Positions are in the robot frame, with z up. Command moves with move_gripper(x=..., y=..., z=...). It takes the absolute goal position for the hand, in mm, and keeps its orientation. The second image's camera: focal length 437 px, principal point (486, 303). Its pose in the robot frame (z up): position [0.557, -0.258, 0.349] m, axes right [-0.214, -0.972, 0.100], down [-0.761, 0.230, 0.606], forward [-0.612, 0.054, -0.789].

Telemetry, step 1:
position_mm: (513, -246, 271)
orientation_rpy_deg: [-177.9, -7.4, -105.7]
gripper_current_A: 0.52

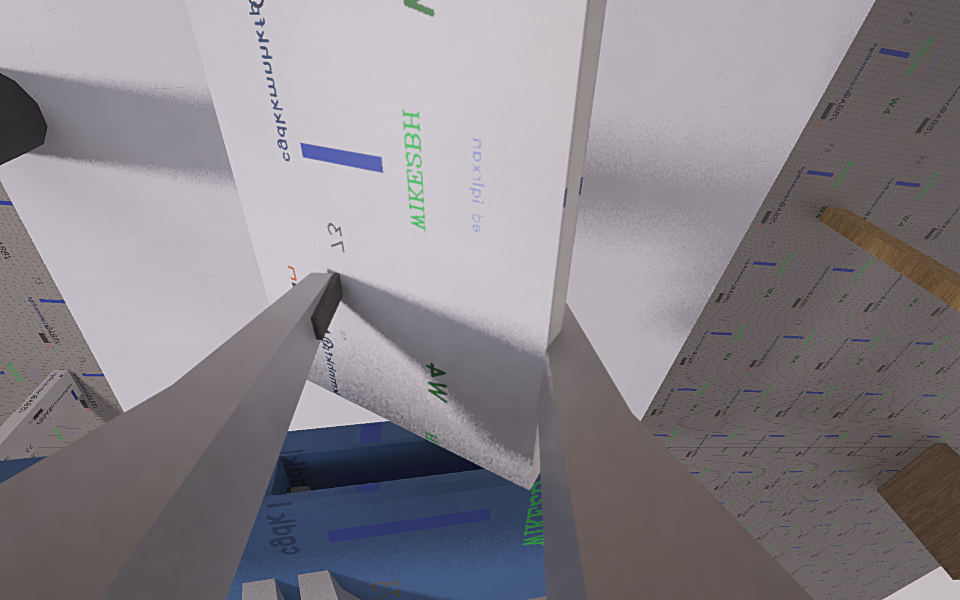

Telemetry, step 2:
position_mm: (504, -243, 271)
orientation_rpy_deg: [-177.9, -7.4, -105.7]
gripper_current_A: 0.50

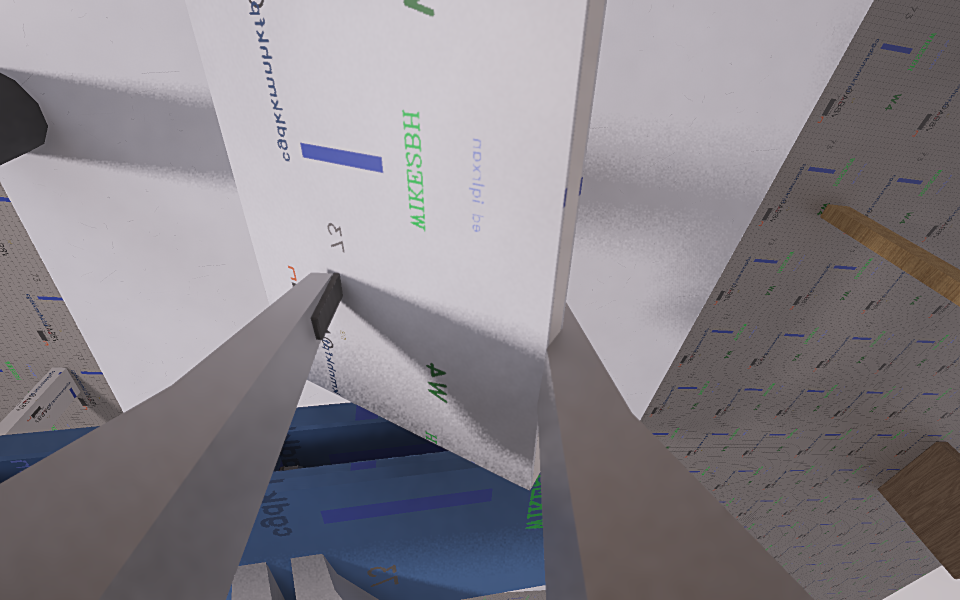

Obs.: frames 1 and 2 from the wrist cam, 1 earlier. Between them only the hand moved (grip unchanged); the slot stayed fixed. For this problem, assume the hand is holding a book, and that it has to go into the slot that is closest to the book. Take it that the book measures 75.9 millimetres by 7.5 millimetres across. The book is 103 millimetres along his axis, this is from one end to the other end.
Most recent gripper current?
0.50 A

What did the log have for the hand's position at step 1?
(513, -246, 271)
